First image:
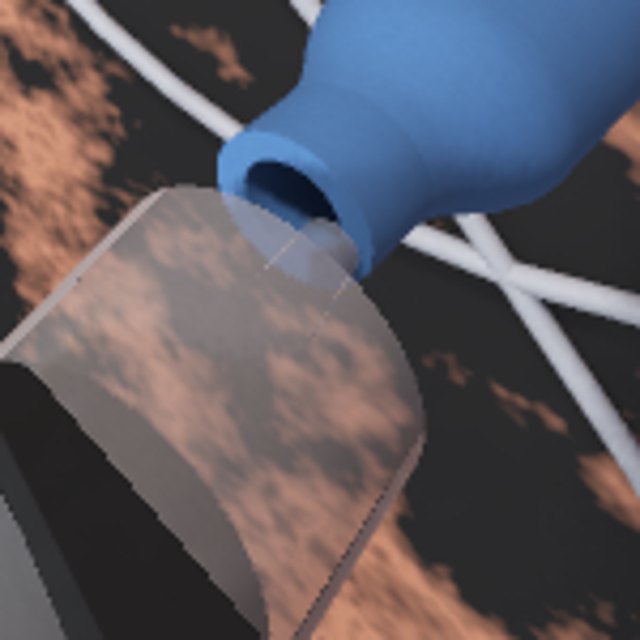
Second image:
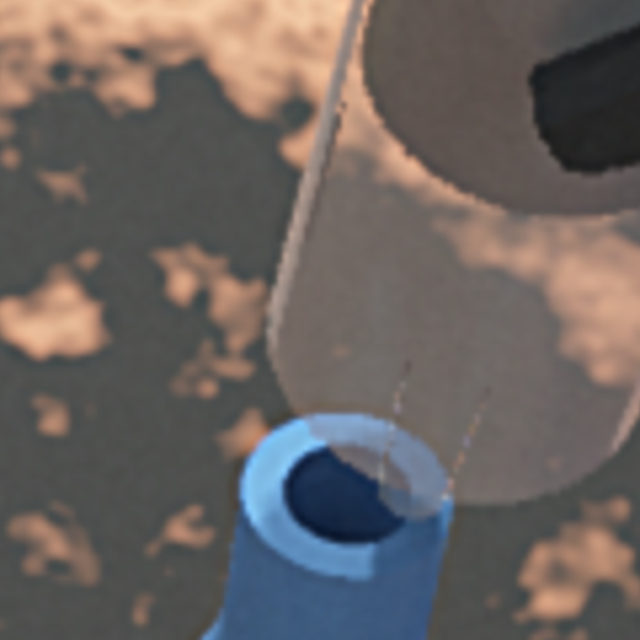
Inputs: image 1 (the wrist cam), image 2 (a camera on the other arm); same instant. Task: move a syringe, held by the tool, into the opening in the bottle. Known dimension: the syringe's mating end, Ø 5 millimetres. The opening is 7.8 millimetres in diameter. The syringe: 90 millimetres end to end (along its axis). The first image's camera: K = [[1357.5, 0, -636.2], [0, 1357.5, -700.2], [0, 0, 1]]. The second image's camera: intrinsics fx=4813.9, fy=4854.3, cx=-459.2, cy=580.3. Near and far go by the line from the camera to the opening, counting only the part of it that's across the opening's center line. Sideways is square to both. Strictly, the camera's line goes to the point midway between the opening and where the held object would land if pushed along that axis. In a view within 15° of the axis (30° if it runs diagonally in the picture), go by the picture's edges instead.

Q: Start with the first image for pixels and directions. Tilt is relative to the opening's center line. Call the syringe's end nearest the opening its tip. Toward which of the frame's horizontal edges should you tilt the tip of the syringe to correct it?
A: Toward the bottom edge
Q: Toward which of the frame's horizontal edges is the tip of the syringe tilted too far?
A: Toward the top edge
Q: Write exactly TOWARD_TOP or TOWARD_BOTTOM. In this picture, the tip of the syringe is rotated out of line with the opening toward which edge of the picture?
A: TOWARD_TOP
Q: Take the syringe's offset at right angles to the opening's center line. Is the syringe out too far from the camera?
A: No
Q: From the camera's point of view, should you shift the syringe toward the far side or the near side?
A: The far side
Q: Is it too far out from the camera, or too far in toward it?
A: Too far in toward the camera, 1.5 mm.
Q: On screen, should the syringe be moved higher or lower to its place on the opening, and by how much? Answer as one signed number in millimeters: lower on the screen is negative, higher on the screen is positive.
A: +3.3 mm
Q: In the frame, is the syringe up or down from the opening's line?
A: It's down from the line in the frame.
